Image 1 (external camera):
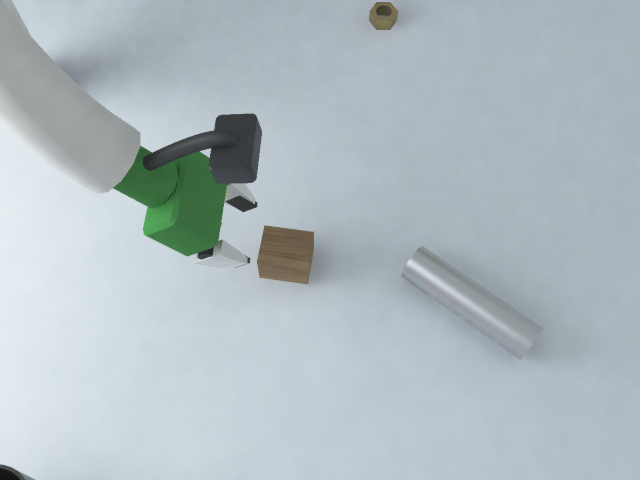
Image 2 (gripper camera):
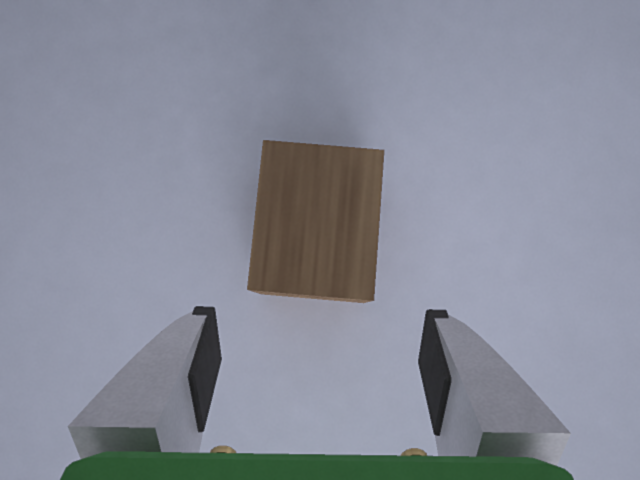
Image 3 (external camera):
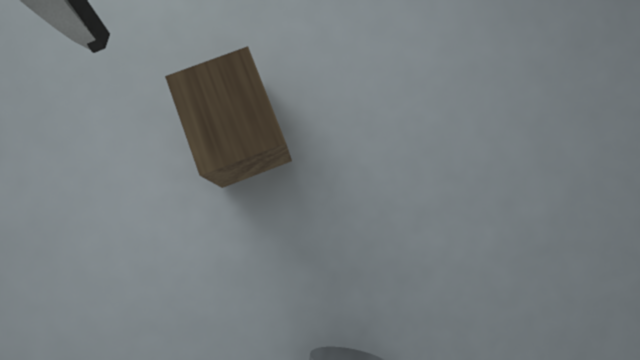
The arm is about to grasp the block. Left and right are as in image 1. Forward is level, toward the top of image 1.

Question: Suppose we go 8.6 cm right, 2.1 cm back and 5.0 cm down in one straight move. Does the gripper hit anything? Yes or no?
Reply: Yes
